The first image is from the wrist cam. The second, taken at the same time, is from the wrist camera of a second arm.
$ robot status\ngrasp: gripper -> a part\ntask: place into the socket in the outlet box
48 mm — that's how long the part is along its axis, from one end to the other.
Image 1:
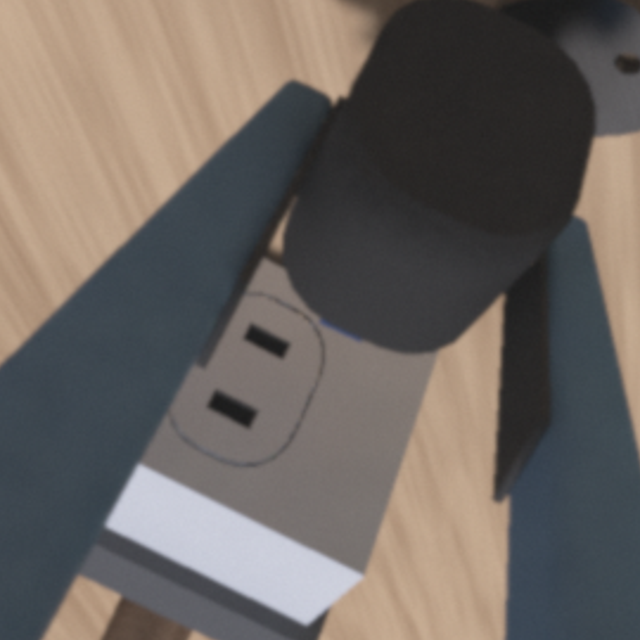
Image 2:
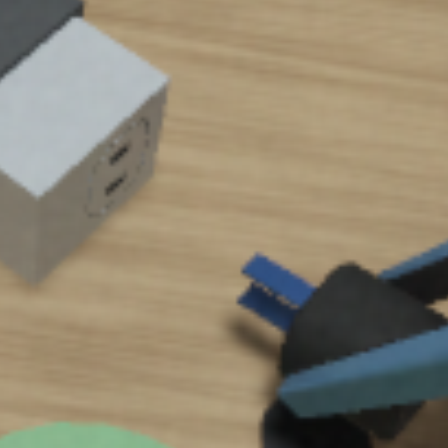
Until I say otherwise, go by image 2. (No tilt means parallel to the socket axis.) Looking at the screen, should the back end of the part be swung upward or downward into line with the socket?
downward
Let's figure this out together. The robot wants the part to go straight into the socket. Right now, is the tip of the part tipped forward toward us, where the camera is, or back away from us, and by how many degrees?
Back away from us, 4 degrees.
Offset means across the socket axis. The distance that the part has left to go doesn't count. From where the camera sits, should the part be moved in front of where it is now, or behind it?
behind
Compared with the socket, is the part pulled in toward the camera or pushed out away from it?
Pulled in
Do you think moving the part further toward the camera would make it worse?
Yes
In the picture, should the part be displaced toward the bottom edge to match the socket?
No
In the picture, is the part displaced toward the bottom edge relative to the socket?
Yes
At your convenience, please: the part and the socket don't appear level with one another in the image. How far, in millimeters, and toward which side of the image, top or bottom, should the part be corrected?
Toward the top, 3.1 mm
